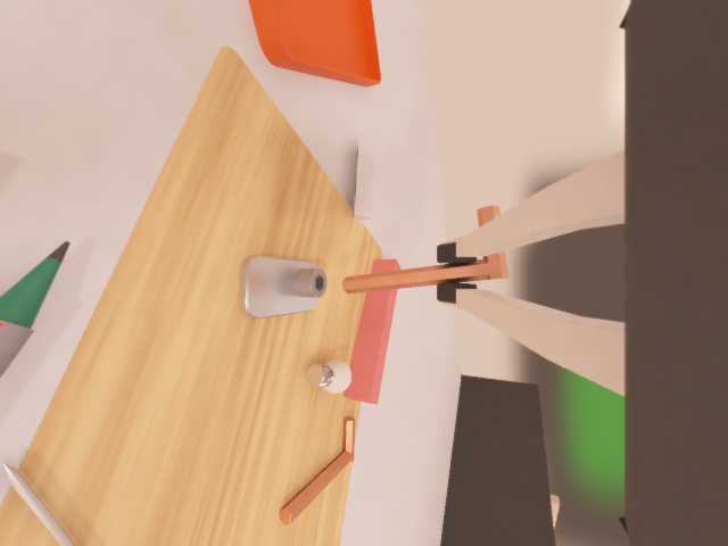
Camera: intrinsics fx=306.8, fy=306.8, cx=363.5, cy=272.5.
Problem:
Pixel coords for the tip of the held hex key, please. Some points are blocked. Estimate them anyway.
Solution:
(346, 285)
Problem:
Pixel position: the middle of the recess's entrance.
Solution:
(319, 283)
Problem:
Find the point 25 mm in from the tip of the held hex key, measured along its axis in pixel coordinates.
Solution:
(385, 281)
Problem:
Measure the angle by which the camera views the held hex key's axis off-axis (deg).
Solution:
59
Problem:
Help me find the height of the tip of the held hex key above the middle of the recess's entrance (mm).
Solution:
18
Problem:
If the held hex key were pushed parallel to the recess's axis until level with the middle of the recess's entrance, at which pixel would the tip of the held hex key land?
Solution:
(320, 285)
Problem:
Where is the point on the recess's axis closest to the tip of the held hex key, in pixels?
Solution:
(345, 283)
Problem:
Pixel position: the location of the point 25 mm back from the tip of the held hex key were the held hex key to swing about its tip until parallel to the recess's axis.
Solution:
(386, 286)
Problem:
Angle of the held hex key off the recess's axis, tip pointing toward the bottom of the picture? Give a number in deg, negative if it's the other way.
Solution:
7
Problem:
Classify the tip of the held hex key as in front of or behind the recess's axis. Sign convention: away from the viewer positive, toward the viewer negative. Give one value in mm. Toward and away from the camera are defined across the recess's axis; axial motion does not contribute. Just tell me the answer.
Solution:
1
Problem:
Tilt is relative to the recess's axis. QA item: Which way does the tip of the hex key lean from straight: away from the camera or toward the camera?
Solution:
The tip leans 3° away from the camera.
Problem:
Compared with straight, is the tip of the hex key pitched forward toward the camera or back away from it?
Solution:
The tip is pitched back away from the camera.
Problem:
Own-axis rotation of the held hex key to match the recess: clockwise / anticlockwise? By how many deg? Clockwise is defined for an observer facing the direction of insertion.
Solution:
Can't tell exactly from this view: probably between 23 deg clockwise and 7 deg anticlockwise. I'd look again from closer, or from another side.
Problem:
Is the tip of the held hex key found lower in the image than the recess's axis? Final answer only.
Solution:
Yes
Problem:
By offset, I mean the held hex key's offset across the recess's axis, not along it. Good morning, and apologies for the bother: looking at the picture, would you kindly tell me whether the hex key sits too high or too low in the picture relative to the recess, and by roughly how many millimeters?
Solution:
Too low, by 1 mm
